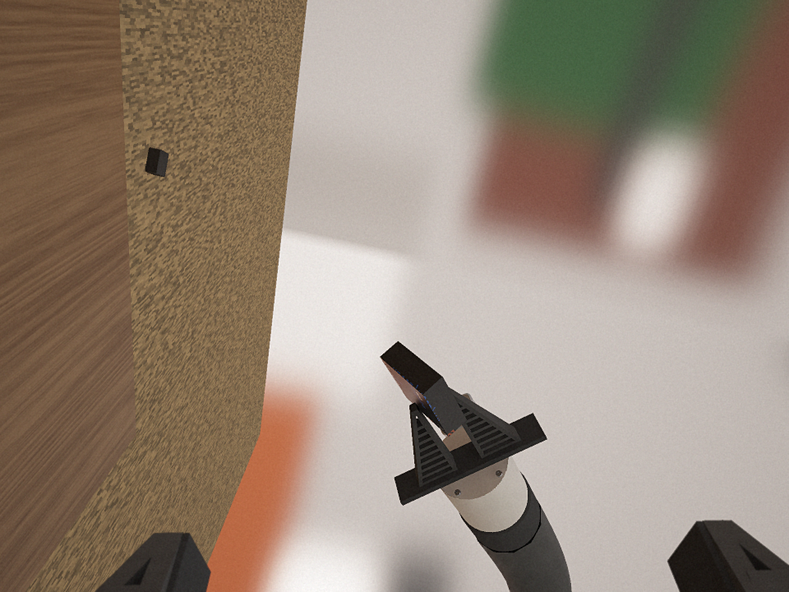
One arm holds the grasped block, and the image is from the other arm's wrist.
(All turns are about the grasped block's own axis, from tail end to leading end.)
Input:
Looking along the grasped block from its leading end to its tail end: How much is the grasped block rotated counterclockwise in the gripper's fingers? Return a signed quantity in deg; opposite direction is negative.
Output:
23
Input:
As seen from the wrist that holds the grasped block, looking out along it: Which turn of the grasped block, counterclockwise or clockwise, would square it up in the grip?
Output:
counterclockwise
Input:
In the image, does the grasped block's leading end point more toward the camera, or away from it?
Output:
toward
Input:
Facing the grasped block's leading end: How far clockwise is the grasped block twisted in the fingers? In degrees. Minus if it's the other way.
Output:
-23
